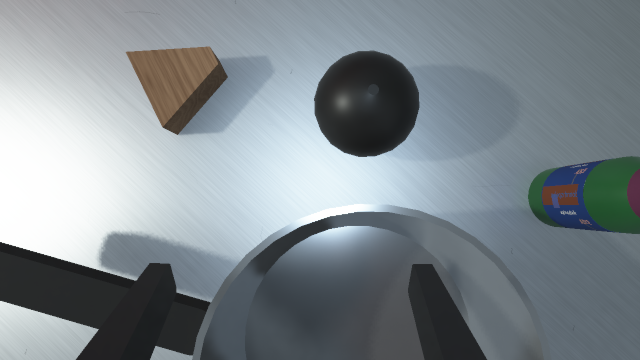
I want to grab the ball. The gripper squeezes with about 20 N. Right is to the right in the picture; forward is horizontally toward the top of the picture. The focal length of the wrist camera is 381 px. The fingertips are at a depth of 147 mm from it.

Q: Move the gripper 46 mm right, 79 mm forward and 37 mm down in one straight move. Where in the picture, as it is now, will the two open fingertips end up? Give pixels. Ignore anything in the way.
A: (299, 101) and (483, 102)

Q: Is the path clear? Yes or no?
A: Yes

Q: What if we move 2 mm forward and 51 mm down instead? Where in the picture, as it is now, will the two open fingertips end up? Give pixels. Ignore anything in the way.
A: (211, 253) and (386, 253)

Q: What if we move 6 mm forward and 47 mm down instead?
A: (208, 247) and (387, 247)
